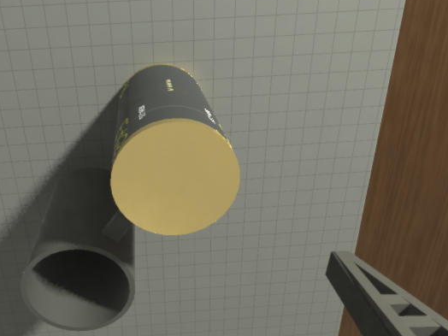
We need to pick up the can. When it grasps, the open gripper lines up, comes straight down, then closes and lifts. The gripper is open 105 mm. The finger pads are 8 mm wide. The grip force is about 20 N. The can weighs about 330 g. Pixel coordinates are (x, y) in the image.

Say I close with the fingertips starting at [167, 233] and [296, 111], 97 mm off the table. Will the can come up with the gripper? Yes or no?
No
